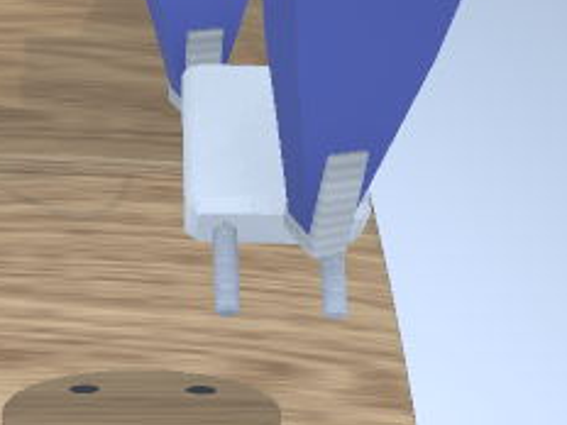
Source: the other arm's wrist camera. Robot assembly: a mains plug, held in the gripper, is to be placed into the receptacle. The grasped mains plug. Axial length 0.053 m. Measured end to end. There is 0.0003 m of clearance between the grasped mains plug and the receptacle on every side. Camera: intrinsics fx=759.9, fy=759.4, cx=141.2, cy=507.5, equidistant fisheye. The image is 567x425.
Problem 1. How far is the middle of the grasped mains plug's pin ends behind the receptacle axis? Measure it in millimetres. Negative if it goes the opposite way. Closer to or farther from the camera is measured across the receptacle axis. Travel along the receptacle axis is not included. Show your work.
Tip at (282, 314), receptacle at (142, 389)
Gap along the axis ≈ 11.2 mm
Pushed straight in, it lands at (278, 376)
Its miss has a component of 18.7 px away from the viewer
Scale that way ≈ 1.55 px/mm
Offset = 18.7 / 1.55 = 12.1 mm
Answer: 12.1
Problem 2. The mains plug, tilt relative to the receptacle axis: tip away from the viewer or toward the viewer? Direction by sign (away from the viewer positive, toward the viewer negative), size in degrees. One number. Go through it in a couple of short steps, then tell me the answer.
If it were straight, the mains plug would be seen about 80° from end-on
It's seen about 114° from end-on
Its back end leans 114 - 80 = 34° away from the viewer, so its tip points toward the viewer
Answer: -34
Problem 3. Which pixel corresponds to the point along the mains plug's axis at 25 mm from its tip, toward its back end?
(274, 192)
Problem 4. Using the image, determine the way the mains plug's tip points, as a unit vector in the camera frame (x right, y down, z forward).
[-0.01, 0.99, -0.16]
